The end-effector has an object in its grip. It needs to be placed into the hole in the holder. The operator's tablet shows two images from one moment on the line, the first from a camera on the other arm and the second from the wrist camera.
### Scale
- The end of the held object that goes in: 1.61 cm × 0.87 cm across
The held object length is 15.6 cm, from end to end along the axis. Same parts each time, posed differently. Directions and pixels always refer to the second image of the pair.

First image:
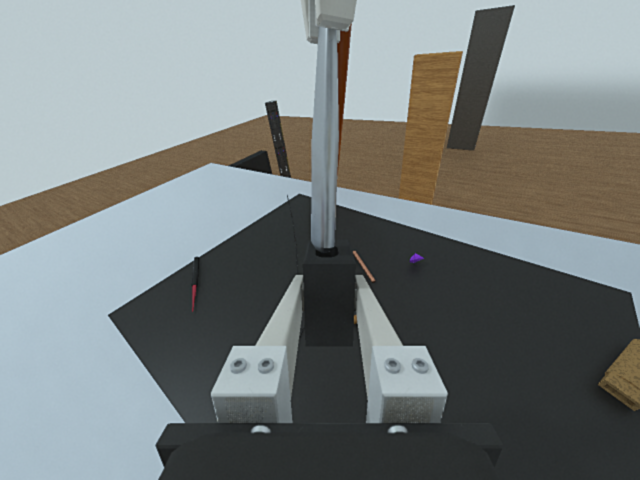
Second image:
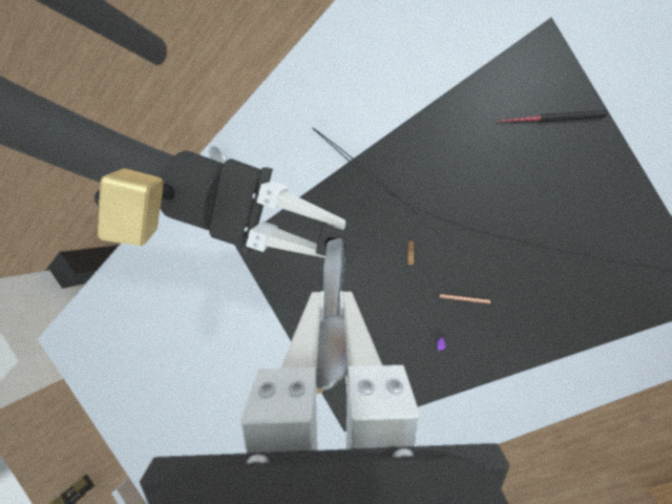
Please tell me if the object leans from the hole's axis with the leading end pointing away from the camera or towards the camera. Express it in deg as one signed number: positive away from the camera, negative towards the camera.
-1

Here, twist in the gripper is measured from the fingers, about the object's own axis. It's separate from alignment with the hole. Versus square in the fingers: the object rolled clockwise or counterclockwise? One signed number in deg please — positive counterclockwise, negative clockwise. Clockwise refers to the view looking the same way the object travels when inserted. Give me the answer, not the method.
18

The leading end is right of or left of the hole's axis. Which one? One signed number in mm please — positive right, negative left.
0.8
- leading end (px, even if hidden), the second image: (335, 242)
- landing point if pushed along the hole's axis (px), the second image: (335, 242)

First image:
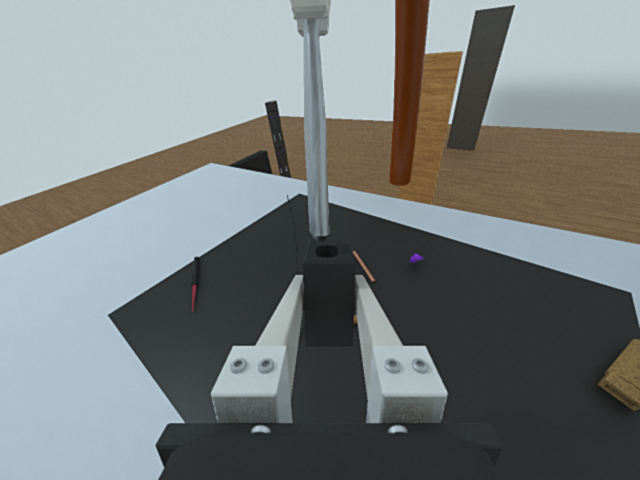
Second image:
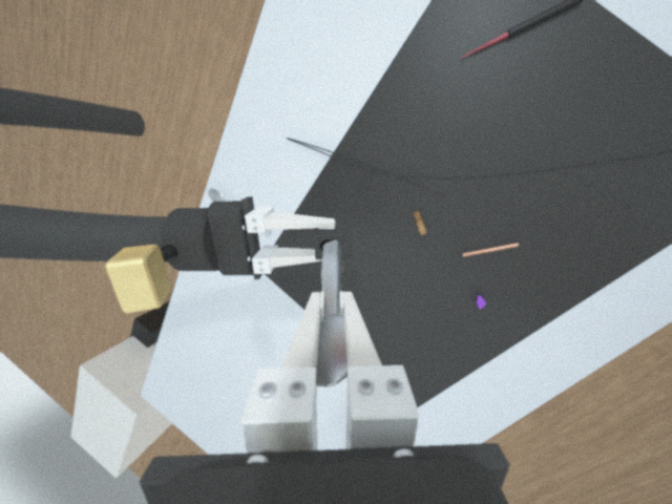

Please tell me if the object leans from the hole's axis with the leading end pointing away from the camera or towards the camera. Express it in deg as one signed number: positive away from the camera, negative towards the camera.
2

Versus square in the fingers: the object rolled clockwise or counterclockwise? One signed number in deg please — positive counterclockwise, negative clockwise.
22

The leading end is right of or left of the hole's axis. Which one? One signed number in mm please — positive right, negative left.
2.0
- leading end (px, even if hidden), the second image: (331, 244)
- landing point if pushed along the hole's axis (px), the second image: (332, 242)

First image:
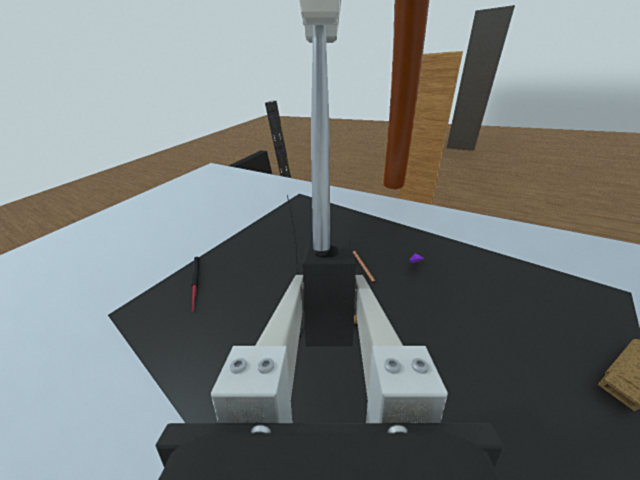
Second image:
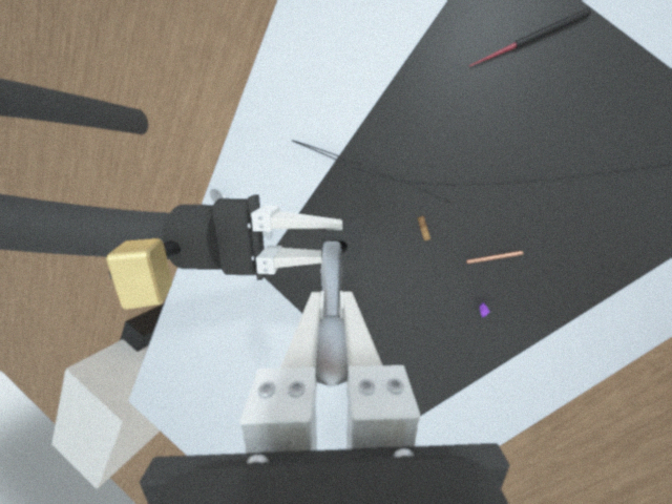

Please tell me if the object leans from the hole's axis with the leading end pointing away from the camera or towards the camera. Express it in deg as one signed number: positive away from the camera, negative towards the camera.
0

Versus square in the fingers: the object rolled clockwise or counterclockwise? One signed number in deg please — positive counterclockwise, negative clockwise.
0

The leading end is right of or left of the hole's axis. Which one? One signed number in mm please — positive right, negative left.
-4.7
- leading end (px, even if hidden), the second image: (332, 244)
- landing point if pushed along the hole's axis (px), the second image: (332, 244)

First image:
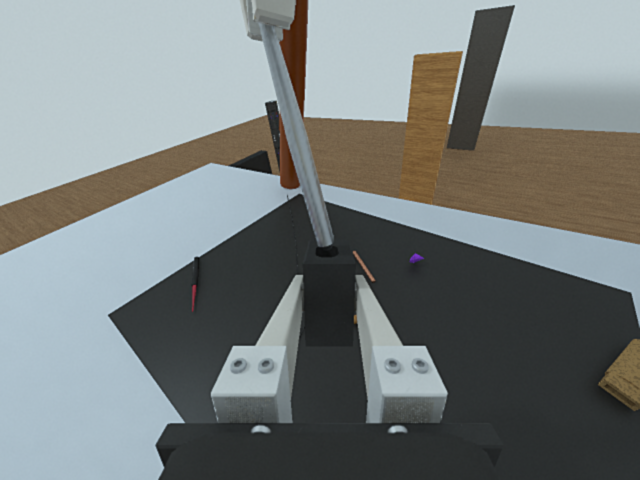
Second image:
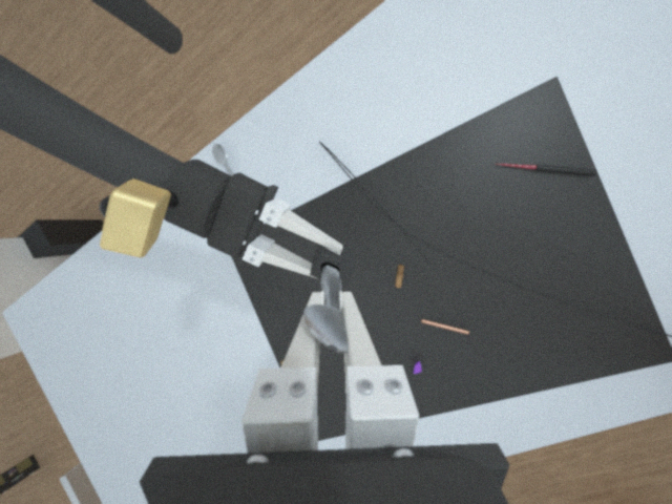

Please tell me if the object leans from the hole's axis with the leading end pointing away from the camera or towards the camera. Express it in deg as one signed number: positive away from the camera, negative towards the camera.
15

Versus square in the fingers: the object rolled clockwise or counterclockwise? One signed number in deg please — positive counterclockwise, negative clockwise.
-28

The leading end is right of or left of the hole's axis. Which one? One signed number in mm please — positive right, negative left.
0.9
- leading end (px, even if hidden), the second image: (330, 271)
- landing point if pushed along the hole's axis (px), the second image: (330, 270)

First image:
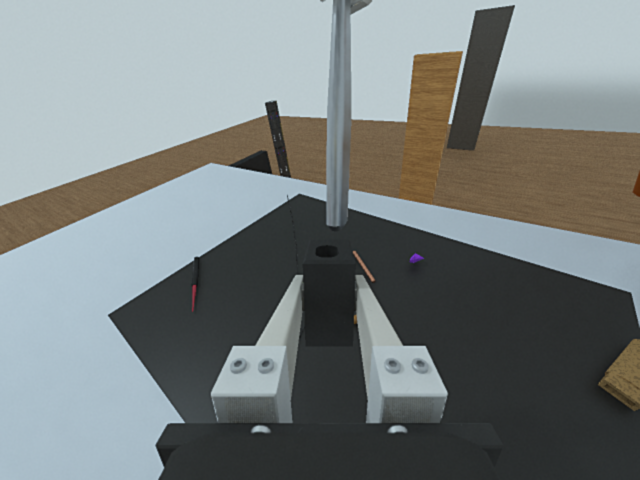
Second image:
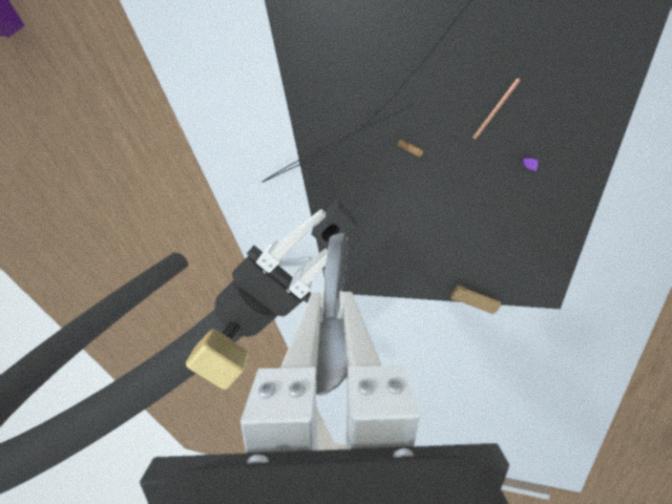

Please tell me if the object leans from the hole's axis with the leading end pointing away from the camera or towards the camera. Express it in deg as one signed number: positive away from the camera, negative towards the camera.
-4

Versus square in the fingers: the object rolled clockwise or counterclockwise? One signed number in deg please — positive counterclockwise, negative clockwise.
19

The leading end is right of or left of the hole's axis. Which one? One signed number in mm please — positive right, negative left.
7.6
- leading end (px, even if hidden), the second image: (338, 237)
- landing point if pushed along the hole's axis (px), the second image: (338, 233)
